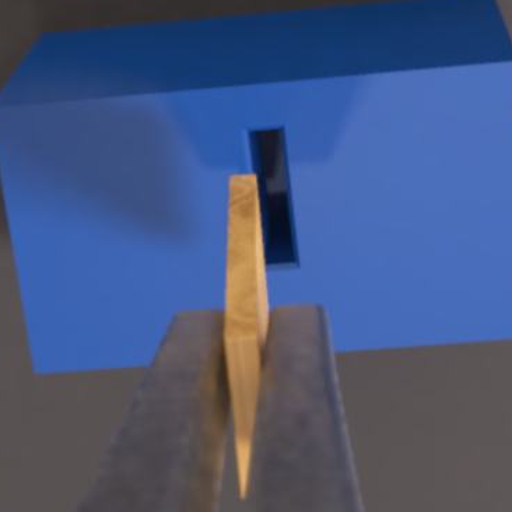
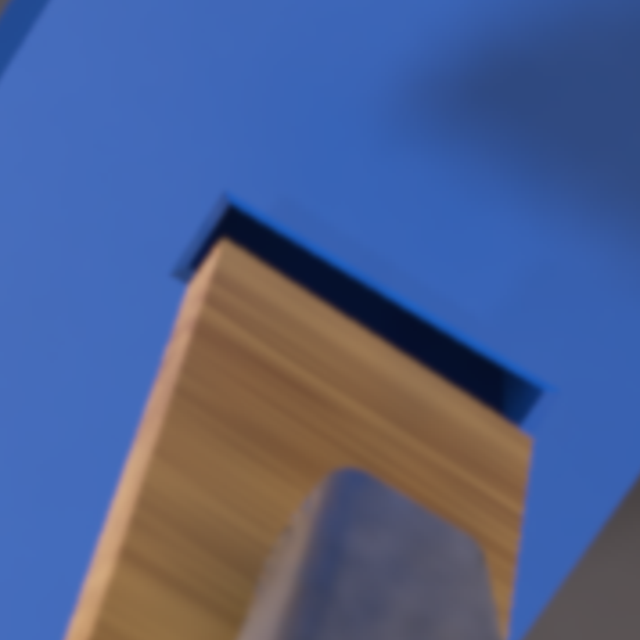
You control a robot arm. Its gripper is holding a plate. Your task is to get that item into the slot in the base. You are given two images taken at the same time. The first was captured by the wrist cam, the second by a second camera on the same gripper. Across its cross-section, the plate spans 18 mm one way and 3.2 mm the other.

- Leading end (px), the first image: x=249, y=240
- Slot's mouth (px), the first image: x=271, y=199
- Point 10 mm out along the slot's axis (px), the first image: x=267, y=229
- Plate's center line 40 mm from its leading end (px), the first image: x=249, y=411
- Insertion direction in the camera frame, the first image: [0.06, -0.30, 0.95]
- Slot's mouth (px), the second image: x=366, y=333
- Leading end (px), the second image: x=361, y=361
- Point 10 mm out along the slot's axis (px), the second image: x=356, y=413
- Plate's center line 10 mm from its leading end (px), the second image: x=339, y=454
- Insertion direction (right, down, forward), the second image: [0.06, -0.30, 0.95]
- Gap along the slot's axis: 10 mm
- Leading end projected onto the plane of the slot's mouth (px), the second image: x=370, y=283
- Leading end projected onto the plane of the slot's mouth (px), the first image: x=253, y=210
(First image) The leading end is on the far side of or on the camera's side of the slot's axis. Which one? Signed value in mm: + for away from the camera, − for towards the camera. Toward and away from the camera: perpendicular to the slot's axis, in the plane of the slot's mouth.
2
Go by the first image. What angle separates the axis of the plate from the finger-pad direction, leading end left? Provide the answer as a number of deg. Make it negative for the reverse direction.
3.4
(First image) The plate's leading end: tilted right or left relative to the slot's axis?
Left
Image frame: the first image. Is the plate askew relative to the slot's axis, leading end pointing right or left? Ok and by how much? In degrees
Left, 3.6°
